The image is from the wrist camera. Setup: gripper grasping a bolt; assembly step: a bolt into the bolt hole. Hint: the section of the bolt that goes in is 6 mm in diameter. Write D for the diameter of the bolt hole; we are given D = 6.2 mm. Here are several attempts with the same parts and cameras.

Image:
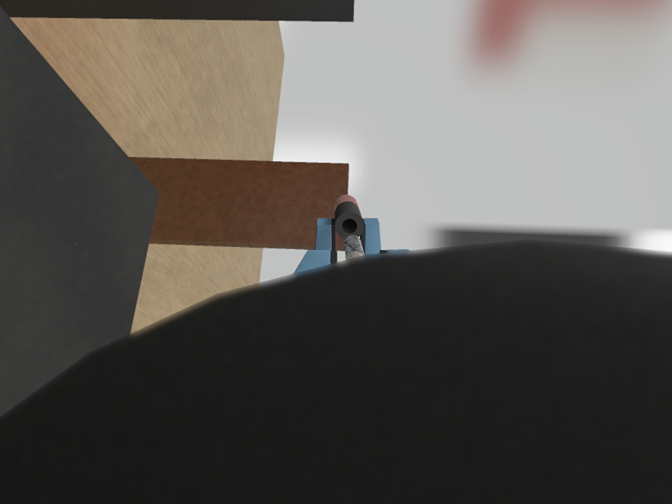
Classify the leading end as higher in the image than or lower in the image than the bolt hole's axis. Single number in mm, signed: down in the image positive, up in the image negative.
0.0
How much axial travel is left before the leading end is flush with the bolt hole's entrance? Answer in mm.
Hard to tell from nearly end-on: roughly 12 to 30 mm. A look from the side would help.

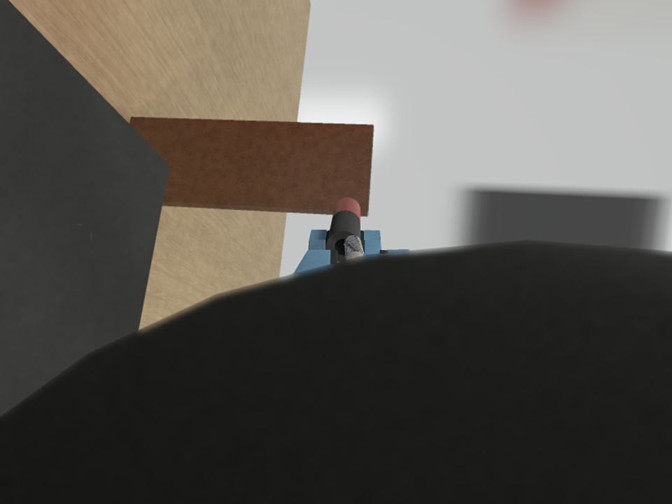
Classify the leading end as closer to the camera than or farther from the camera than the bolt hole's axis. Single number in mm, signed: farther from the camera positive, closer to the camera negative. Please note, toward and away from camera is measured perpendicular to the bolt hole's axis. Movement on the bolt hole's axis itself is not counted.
-1.9
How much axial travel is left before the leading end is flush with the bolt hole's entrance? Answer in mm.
0.5 mm

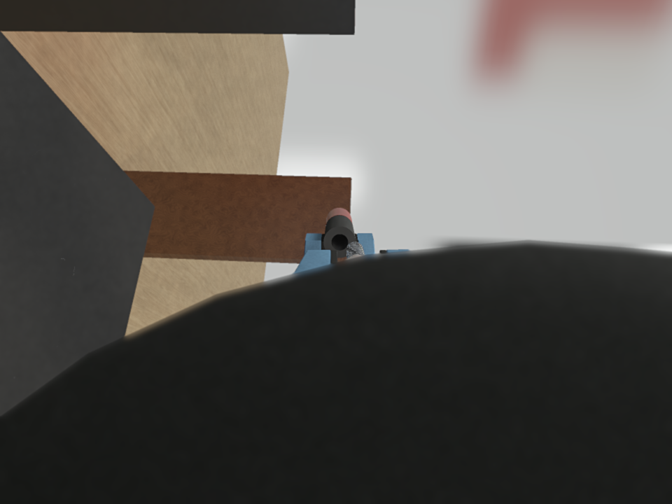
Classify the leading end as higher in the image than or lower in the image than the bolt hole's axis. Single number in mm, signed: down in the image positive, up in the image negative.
0.8
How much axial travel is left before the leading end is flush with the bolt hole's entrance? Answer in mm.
Hard to tell from nearly end-on: roughly 0 to 11 mm. A look from the side would help.

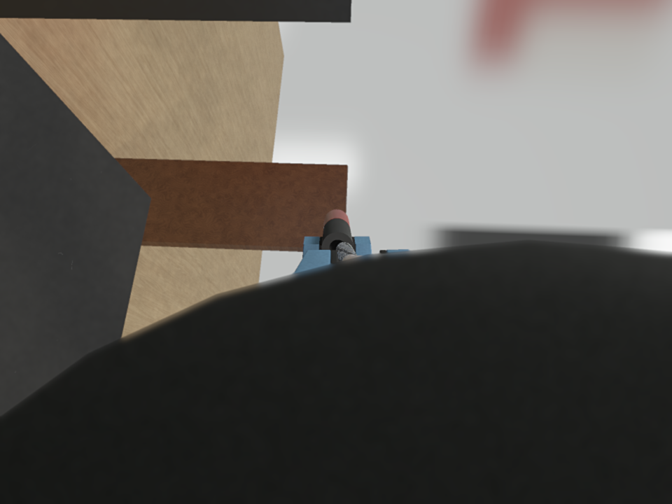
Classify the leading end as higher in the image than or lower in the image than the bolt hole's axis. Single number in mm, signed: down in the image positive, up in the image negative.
-2.1
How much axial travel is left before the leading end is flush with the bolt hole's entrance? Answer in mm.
11.1 mm

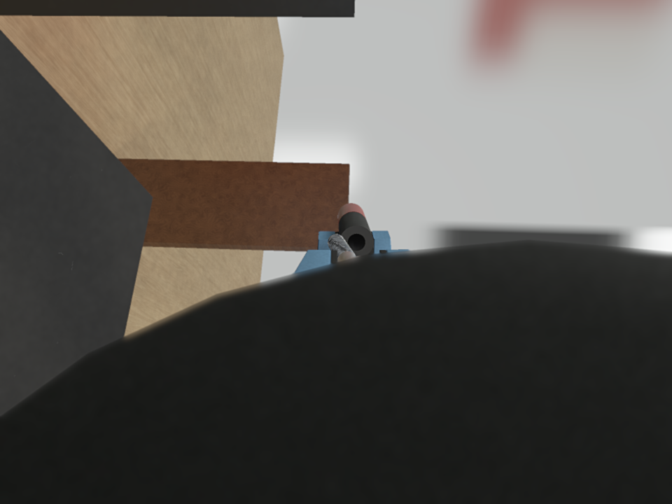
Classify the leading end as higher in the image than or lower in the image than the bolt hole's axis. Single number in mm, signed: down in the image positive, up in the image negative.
-0.2
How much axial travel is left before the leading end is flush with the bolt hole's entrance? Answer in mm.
Hard to tell from nearly end-on: roughly 0 to 3 mm. A look from the side would help.

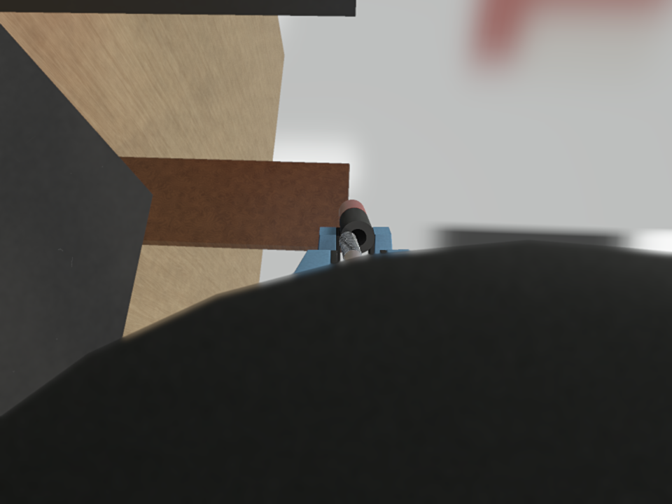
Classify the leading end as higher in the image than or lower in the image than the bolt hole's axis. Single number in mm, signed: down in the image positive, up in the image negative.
0.5
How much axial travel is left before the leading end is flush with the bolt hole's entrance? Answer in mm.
Hard to tell from nearly end-on: roughly 0 to 4 mm. A look from the side would help.

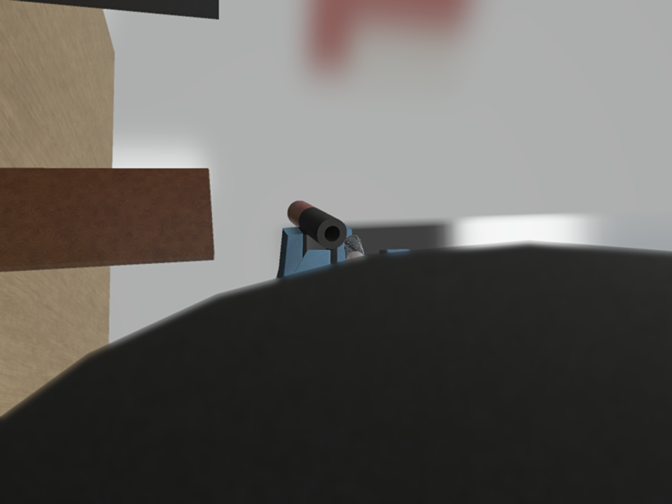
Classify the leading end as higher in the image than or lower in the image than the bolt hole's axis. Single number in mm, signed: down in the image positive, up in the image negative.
0.2
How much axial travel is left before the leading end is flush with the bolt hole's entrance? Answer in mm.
14.9 mm

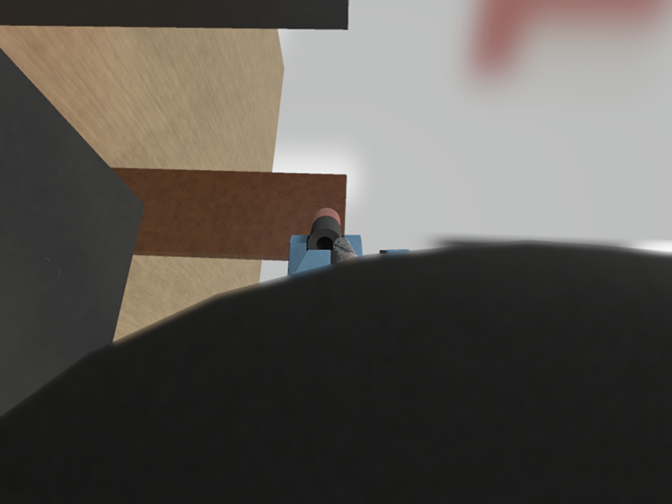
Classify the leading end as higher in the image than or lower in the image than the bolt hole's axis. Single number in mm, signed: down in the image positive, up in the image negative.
0.0
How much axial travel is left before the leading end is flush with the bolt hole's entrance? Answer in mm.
Hard to tell from nearly end-on: roughly 0 to 3 mm. A look from the side would help.
